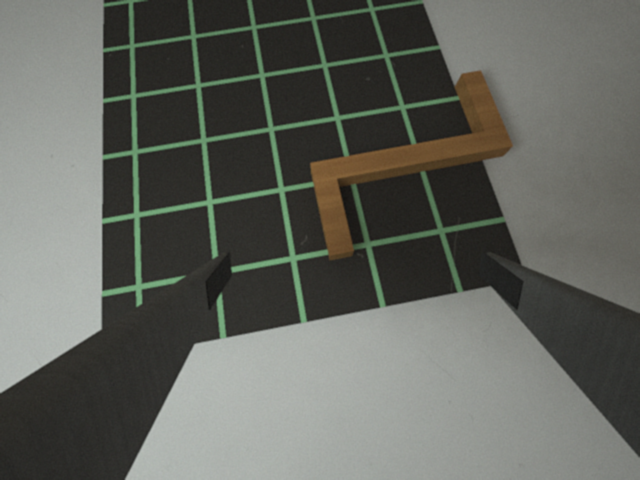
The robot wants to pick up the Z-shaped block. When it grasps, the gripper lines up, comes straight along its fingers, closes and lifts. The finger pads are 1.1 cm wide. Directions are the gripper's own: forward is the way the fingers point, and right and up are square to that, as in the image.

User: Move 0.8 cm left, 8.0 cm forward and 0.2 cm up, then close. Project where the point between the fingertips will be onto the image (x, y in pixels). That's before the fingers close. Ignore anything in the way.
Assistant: (331, 214)

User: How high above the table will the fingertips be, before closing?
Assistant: 0.4 cm

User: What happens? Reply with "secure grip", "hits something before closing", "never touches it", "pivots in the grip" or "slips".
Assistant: secure grip
